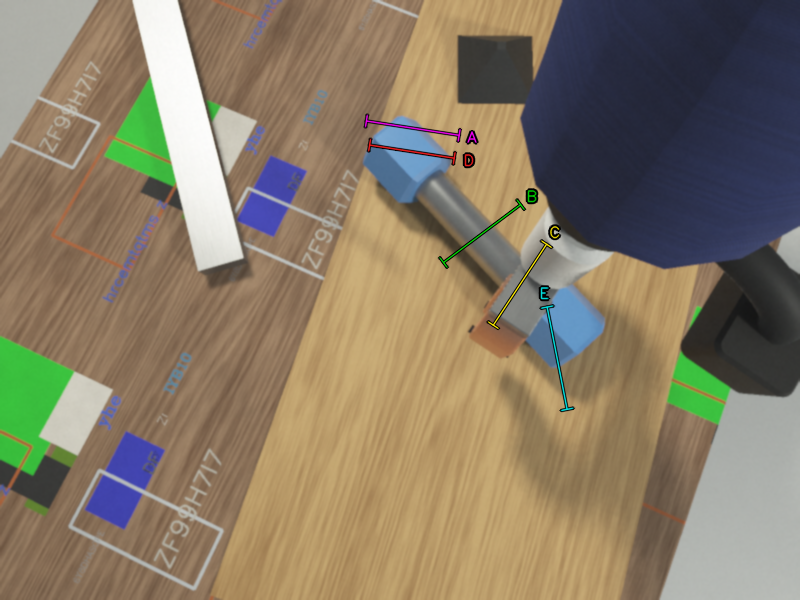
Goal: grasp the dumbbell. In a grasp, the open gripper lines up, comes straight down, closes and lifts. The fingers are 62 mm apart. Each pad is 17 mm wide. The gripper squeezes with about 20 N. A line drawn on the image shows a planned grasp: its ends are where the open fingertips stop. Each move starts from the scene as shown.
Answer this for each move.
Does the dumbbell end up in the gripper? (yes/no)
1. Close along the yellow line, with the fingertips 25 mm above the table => no
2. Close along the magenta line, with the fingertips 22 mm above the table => no
